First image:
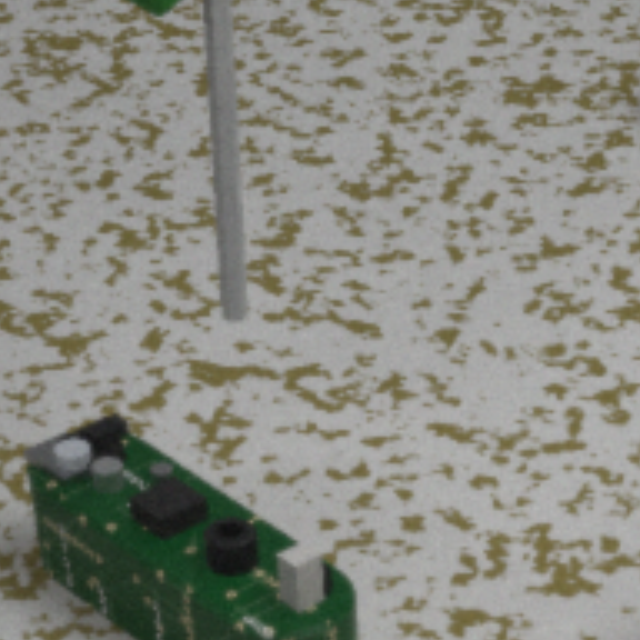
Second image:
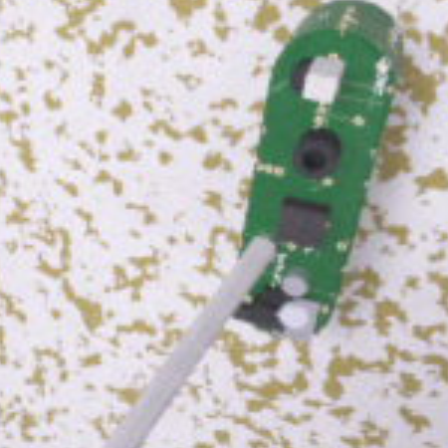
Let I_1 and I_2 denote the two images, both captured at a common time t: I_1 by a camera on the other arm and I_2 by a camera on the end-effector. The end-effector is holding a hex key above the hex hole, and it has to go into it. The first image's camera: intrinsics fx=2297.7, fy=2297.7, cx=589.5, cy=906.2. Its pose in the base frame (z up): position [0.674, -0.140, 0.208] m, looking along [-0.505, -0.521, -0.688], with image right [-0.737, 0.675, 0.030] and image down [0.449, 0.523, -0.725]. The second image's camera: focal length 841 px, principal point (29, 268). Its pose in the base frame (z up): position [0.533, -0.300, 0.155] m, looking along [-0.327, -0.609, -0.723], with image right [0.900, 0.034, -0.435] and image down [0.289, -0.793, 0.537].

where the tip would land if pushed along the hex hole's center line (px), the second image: (313, 137)
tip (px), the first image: (235, 318)
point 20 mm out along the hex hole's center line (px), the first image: (218, 405)
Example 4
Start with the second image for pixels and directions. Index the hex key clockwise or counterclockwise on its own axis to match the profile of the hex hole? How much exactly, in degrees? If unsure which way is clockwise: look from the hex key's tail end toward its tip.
Unclear from this view: probably between 21° clockwise and 16° counterclockwise. I'd look again from closer, or from another side.
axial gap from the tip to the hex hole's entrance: 34 mm
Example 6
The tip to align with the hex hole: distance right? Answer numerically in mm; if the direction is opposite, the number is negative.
+2
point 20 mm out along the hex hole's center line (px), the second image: (288, 220)
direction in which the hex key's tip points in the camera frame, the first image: [-0.02, 0.89, 0.46]
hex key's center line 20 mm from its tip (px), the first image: (226, 158)
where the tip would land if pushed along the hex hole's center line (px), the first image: (253, 541)
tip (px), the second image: (265, 245)
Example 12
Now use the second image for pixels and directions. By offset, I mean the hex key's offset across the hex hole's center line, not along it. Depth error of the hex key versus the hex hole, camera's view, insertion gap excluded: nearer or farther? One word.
nearer
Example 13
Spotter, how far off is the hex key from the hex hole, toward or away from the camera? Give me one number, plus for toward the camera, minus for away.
+4 mm
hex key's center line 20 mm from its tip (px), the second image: (193, 345)
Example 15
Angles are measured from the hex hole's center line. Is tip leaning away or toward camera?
toward
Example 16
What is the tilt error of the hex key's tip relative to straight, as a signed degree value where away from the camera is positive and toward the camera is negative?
-14°
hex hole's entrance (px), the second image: (313, 161)
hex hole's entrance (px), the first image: (230, 530)
